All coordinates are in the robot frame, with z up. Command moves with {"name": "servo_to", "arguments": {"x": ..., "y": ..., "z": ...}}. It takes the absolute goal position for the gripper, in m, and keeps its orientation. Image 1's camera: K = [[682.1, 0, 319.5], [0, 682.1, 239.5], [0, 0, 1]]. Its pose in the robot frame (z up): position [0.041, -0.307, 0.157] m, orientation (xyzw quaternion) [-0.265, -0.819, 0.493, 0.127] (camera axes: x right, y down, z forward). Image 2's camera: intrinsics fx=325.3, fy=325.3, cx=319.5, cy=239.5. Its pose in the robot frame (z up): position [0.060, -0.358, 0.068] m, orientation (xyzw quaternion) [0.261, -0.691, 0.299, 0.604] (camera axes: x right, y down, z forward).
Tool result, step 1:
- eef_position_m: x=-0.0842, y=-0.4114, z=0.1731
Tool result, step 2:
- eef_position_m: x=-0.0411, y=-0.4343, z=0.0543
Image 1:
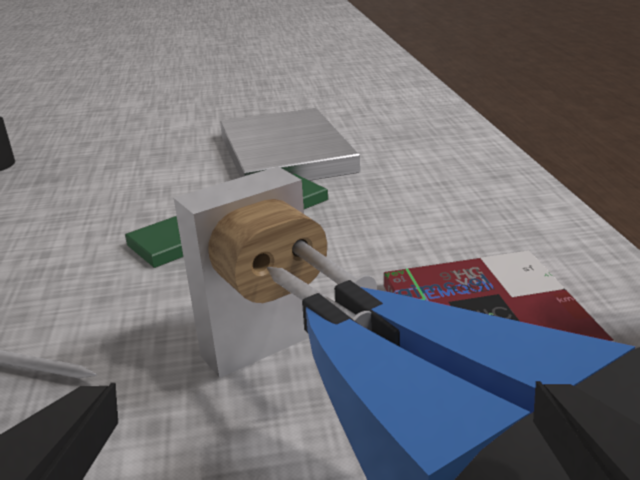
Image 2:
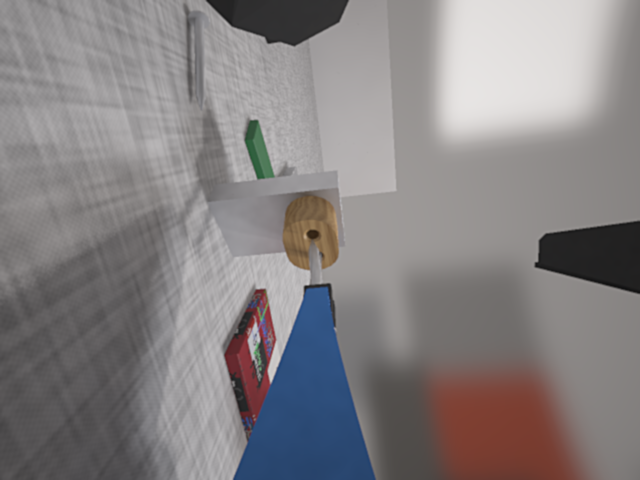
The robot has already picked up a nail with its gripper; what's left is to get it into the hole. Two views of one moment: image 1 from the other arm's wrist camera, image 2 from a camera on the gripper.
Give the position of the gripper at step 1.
x=-0.0842, y=-0.4114, z=0.1731
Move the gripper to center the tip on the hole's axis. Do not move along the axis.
{"name": "servo_to", "arguments": {"x": -0.0412, "y": -0.4343, "z": 0.0543}}
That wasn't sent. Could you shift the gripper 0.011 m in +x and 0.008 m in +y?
{"name": "servo_to", "arguments": {"x": -0.0301, "y": -0.4263, "z": 0.0543}}
